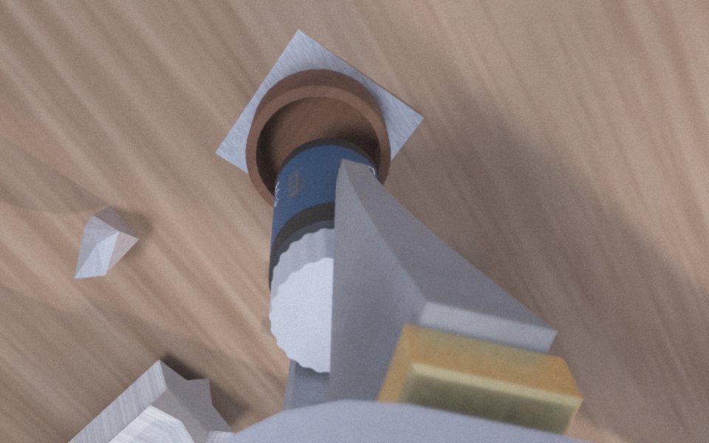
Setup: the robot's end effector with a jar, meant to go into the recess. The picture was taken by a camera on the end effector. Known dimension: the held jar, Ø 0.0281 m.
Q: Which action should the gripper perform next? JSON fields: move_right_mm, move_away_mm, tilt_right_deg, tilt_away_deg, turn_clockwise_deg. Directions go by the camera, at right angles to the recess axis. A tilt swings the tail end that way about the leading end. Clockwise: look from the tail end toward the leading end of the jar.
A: {"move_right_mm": -2.6, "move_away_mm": -4.3, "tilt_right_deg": -2, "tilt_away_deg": -1, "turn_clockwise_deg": 0}
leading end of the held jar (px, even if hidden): (327, 184)
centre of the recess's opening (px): (318, 157)
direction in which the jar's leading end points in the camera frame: [-0.07, -0.44, 0.90]
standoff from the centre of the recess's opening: 9.2 mm
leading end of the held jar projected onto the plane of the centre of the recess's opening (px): (327, 172)
